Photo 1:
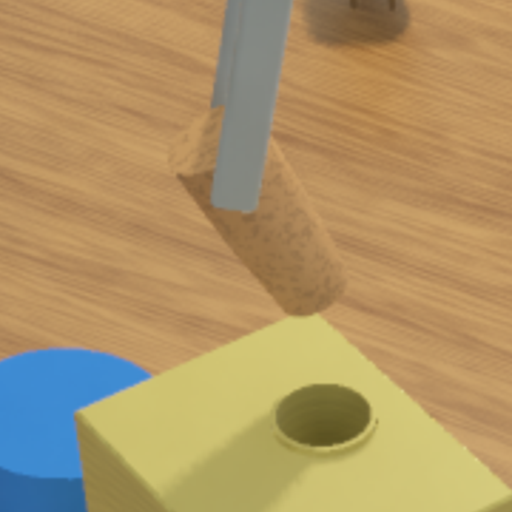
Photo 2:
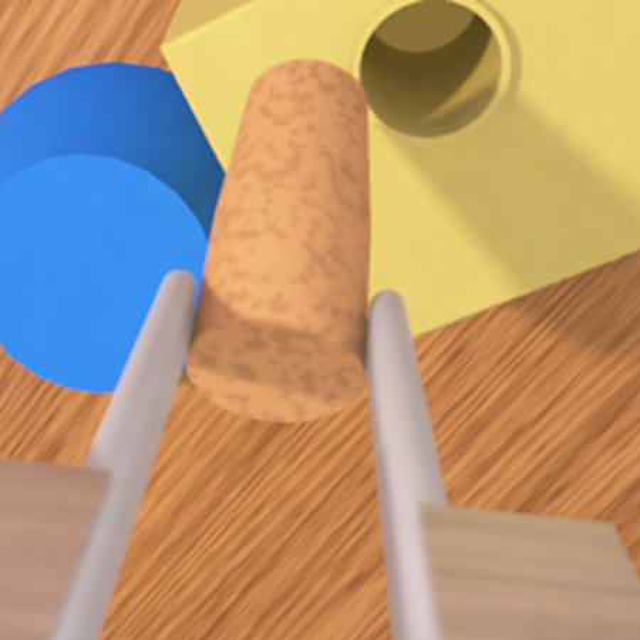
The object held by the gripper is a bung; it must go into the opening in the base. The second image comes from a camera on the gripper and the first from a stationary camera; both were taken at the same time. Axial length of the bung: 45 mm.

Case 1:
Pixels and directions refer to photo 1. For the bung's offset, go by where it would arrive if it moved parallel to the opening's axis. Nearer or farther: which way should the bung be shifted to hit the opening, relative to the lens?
Nearer

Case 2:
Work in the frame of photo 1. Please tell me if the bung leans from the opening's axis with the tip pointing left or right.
Right

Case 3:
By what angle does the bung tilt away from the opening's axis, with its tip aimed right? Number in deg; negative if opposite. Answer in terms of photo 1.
25
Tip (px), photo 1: [315, 290]
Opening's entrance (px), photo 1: [323, 414]
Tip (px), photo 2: [307, 104]
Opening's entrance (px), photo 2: [430, 70]
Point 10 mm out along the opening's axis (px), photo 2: [433, 91]
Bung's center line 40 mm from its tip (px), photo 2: [278, 340]
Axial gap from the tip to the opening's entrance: 20.5 mm
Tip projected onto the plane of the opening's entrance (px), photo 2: [312, 60]
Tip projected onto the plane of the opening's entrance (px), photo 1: [319, 363]

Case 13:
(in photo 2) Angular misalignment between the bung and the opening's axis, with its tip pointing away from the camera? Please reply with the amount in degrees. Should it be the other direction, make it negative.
-25

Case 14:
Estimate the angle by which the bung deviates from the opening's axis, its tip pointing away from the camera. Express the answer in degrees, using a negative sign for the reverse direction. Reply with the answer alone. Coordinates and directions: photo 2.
-25

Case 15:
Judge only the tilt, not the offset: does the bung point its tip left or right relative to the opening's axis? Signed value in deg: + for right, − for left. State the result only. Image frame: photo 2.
4
